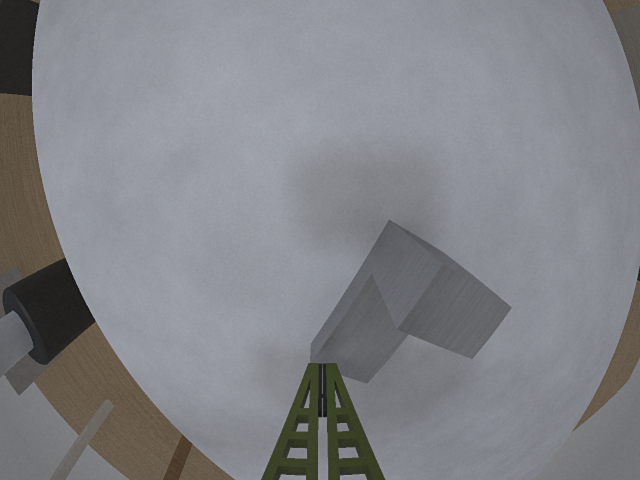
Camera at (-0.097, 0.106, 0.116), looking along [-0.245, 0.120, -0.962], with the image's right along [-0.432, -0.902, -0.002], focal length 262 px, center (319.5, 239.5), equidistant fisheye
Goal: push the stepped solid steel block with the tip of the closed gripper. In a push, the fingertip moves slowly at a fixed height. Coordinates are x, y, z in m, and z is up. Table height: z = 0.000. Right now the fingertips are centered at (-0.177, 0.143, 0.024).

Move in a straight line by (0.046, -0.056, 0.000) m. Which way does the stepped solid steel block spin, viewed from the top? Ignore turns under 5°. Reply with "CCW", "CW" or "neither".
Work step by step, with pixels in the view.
The push goes from (322, 366) to (405, 230).
In the view, it goes mostly up.
The center of mass is at (398, 303). Projected to the push's height, it's at (400, 308).
The push's line passes left of the center of mass.
Pushing up, left of the center of mass, turns it clockwise.
Answer: CW

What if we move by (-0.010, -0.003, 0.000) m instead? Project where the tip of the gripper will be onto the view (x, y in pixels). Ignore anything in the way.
(336, 378)

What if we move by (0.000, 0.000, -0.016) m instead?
(322, 346)

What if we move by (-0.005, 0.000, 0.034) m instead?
(328, 432)

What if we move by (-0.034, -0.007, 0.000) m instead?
(361, 401)

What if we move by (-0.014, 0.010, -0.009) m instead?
(316, 377)

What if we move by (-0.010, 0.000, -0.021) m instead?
(330, 352)

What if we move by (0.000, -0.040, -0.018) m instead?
(393, 314)

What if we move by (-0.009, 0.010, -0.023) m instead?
(313, 354)
